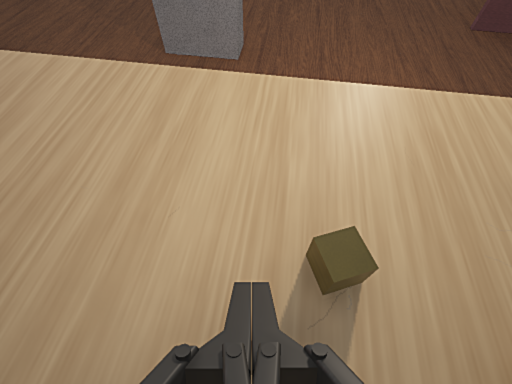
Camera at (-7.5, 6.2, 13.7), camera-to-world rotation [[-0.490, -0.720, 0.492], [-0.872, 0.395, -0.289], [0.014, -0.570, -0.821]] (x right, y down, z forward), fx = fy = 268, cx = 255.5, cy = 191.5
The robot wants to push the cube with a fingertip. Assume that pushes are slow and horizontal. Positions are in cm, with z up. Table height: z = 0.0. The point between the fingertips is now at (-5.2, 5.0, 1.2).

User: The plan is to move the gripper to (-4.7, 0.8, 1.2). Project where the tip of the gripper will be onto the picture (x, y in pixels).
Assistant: (321, 251)

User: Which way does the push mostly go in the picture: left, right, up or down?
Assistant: right

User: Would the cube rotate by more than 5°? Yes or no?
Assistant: Yes
